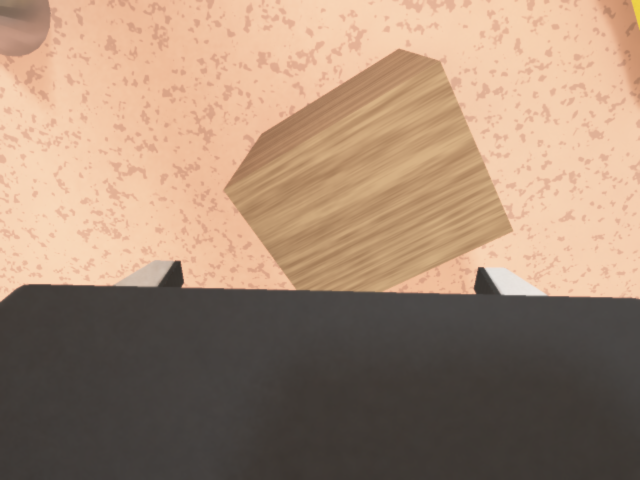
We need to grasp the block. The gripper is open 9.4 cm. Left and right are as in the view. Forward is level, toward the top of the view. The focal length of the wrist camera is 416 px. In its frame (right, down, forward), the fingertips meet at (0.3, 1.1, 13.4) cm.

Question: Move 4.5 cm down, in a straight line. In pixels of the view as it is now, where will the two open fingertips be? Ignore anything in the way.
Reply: (217, 215) and (442, 220)

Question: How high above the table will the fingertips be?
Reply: 6.2 cm

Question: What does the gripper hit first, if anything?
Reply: The block
